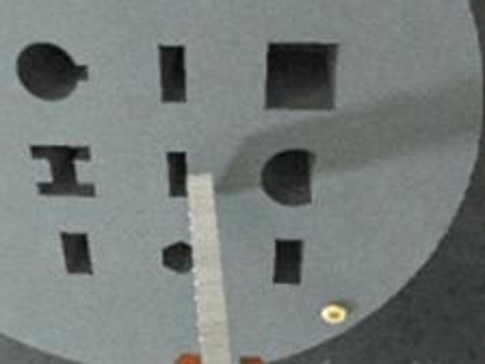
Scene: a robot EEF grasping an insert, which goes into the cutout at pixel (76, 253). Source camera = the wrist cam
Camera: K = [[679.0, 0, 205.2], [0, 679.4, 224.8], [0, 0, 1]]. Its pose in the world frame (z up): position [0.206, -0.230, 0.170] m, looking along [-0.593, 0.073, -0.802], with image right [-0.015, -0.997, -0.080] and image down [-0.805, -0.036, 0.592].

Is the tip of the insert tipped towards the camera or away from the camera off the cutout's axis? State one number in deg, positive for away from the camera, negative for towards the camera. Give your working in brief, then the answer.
Tip at (199, 191)
30 mm back along its center line: (211, 314)
If it were straight, that would be at (185, 281)
The difference has a component of 32.9 px away from the camera
At about 3.95 px/mm, that's 32.9 / 3.95 = 8.3 mm
Its rear end leans asin(8.3 / 30) = 16° that way, so its tip points towards the camera
Final answer: -16
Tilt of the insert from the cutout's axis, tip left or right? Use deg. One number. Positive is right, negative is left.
-14
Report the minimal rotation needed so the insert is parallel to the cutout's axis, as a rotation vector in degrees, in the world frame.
[-9, 20, 0]
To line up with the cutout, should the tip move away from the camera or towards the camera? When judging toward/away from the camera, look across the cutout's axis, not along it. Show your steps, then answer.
Tip at (199, 191), cutout at (76, 253)
Gap along the axis ≈ 4.2 mm
Pushed straight in, it lands at (201, 180)
Its miss has a component of 103.3 px towards the camera
Scale that way ≈ 3.37 px/mm
Offset = 103.3 / 3.37 = 30.7 mm
Final answer: away
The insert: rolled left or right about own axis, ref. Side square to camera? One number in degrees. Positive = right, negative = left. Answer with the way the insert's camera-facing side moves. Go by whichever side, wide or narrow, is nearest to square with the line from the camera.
1
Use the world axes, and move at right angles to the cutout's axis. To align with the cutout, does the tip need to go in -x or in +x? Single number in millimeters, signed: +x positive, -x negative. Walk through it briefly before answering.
Move right ≈ -23.6 mm, along [-0.29, -0.96, 0.00]
Move away from the camera ≈ 30.6 mm, along [-0.96, 0.29, 0.00]
x: -23.6 × -0.29 + 30.6 × -0.96 = -22.5 mm
Final answer: -22.5
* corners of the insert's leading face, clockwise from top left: (187, 175), (211, 174), (212, 205), (189, 207)
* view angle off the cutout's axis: 42 deg
